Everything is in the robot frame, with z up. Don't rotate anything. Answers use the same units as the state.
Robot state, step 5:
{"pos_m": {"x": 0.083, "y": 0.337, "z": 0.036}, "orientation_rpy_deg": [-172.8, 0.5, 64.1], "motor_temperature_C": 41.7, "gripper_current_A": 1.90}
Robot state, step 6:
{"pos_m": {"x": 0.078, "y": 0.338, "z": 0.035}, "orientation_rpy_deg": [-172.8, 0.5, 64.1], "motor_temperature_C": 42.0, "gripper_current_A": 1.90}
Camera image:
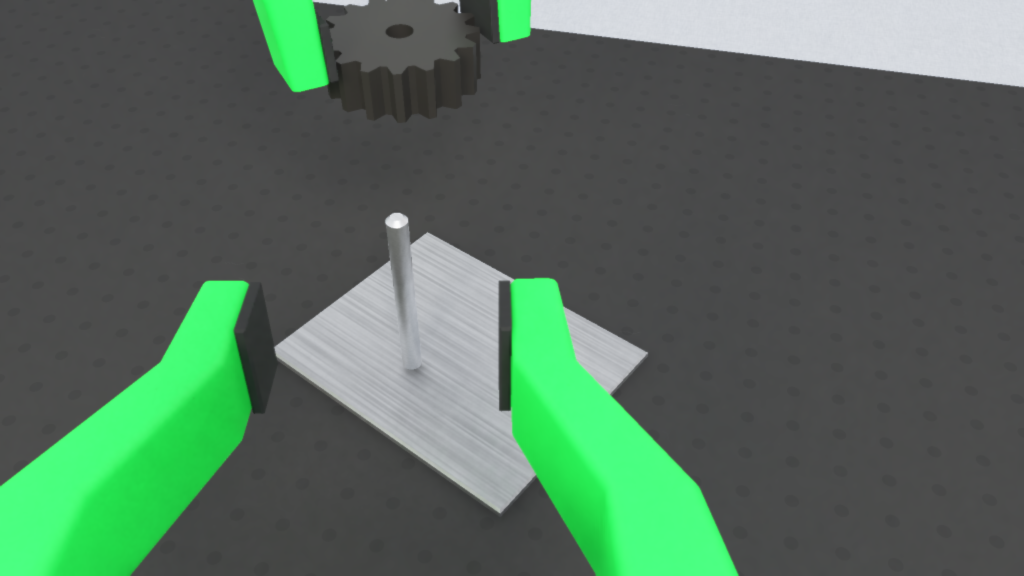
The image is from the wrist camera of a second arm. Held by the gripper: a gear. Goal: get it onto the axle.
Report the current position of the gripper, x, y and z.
{"x": 0.078, "y": 0.338, "z": 0.035}

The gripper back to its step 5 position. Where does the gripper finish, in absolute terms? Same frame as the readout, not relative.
{"x": 0.083, "y": 0.337, "z": 0.036}

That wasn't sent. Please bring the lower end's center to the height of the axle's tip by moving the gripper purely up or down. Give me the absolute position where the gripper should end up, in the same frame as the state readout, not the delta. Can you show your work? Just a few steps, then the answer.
Now at {"x": 0.078, "y": 0.338, "z": 0.035}
Move by {"x": 0.000, "y": 0.000, "z": -0.045}
x: 0.078 + 0.000 = 0.078
y: 0.338 + 0.000 = 0.338
z: 0.035 - 0.045 = -0.010
=> {"x": 0.078, "y": 0.338, "z": -0.010}
